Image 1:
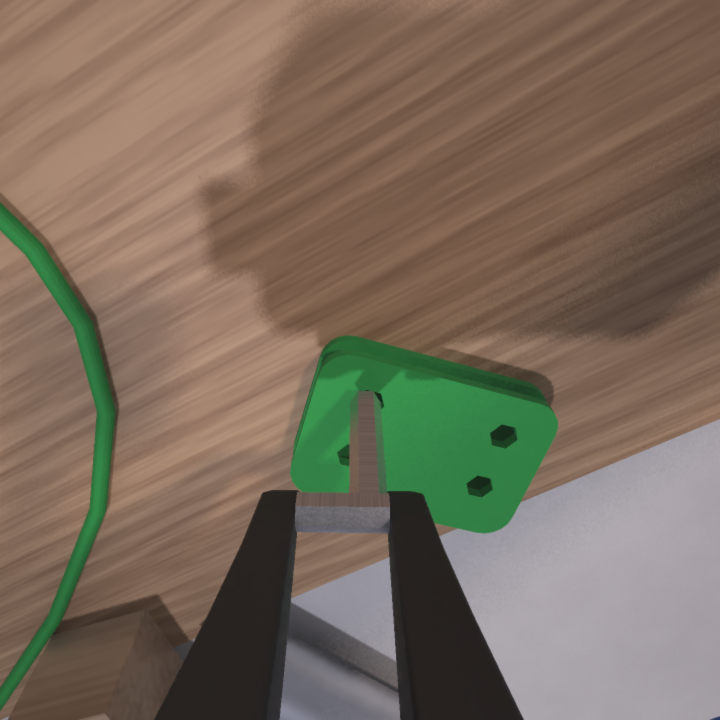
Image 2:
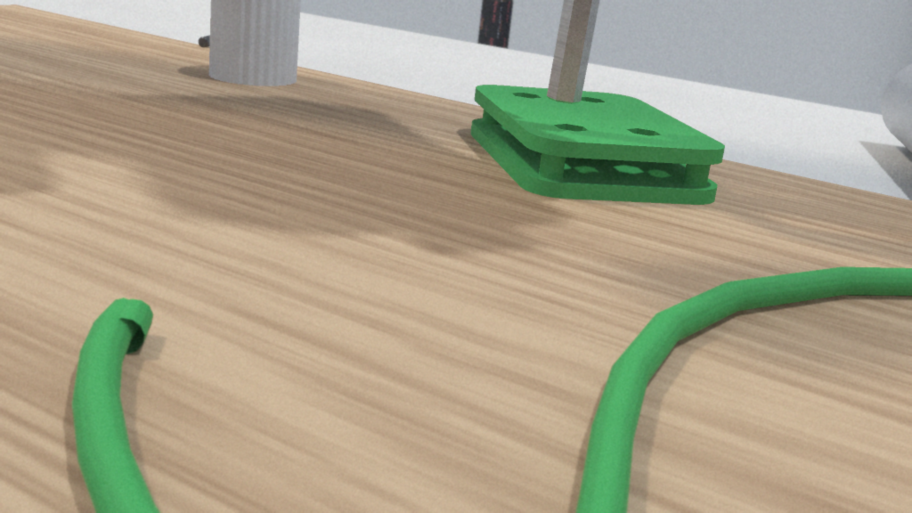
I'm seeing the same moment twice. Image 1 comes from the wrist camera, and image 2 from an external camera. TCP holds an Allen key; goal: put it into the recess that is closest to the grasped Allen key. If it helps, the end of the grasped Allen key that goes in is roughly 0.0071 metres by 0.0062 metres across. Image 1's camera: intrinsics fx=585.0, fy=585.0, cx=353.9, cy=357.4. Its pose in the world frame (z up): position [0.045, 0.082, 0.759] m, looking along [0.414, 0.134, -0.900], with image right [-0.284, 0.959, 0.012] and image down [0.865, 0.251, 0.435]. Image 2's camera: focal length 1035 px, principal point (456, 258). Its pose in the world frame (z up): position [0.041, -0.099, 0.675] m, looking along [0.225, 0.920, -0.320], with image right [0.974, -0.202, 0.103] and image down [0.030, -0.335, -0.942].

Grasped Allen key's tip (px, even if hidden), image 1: (365, 401)
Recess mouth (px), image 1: (369, 402)
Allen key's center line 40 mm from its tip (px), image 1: (369, 525)
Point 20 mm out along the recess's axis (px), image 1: (373, 449)
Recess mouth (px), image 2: (571, 127)
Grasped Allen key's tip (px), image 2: (563, 100)
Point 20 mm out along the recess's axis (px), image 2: (584, 31)
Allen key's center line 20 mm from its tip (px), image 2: (581, 2)
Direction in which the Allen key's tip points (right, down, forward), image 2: [-0.15, 0.94, 0.31]
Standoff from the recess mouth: 6.0 mm
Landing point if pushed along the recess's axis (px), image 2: (559, 129)
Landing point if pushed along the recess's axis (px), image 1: (364, 389)

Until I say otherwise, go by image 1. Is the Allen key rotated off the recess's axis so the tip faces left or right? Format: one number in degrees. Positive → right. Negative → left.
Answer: 1

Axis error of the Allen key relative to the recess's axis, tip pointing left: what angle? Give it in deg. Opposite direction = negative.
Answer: -1

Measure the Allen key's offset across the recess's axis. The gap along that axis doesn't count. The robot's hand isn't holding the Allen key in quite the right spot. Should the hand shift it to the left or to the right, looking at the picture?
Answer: It should shift it to the right.

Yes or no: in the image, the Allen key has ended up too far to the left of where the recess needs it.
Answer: Yes

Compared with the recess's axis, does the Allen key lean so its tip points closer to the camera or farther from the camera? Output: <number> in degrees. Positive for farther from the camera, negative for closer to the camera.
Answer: -3

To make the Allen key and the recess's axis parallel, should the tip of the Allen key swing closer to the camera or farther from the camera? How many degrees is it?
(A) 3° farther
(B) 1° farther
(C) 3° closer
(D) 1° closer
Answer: A

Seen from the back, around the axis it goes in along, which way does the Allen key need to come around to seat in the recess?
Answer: Clockwise

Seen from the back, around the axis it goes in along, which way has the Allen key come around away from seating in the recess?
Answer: Counterclockwise

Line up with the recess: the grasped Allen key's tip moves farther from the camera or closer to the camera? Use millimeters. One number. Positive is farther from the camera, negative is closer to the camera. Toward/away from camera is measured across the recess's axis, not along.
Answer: 4.0

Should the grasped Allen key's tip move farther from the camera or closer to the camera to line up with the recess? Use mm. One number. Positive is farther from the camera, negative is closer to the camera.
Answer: 4.0

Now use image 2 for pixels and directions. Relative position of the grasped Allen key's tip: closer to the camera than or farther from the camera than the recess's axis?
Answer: Closer

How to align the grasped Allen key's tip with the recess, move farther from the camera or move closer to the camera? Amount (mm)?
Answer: Farther, 3.3 mm
